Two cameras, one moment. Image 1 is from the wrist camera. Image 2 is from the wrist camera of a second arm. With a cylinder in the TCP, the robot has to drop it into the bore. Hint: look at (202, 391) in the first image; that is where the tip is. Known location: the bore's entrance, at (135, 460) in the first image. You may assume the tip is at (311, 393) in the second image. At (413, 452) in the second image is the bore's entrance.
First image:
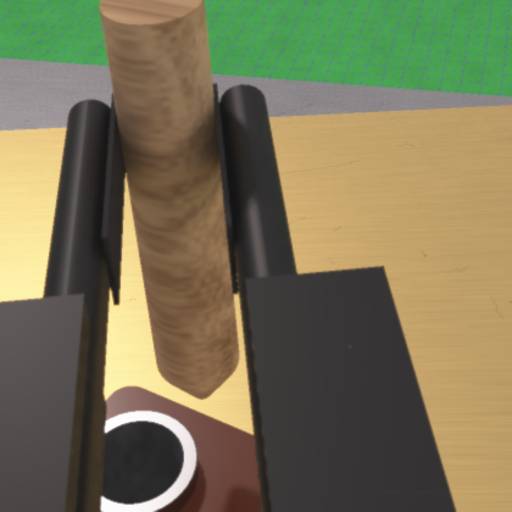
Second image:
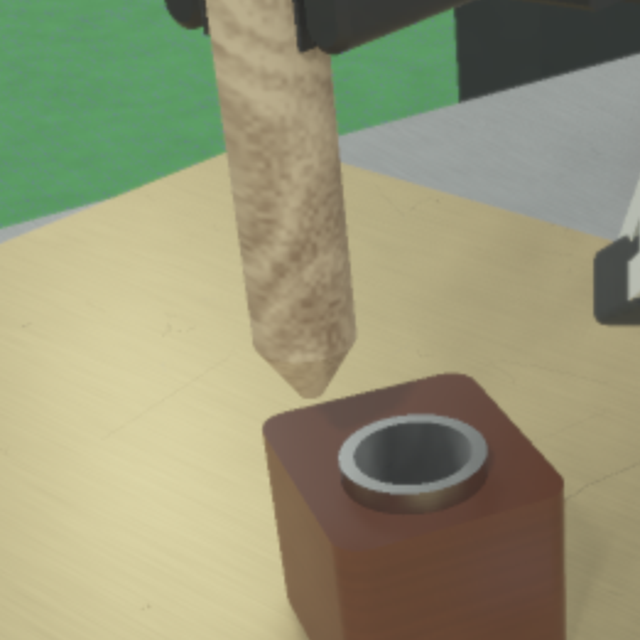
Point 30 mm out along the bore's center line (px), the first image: (116, 365)
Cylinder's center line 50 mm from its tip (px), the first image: (180, 220)
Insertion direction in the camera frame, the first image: [0.11, 0.88, 0.47]
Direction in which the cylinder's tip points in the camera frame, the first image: [0.10, 0.87, 0.49]
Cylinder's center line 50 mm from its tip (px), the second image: (280, 127)
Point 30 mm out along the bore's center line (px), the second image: (401, 308)
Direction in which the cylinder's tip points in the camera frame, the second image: [0.00, 0.84, 0.54]
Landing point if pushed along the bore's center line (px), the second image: (318, 447)
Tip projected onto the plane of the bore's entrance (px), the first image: (207, 427)
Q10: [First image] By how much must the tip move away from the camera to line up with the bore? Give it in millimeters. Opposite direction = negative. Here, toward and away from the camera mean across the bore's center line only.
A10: -5
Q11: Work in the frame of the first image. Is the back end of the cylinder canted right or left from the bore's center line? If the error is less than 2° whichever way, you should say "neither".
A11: neither
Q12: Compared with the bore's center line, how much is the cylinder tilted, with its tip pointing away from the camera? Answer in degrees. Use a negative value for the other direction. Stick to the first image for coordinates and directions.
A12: 1
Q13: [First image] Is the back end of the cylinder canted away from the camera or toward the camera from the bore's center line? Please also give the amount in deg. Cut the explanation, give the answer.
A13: Toward, 1°
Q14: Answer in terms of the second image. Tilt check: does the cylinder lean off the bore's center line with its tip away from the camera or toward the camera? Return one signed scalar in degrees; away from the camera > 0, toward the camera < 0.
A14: -1
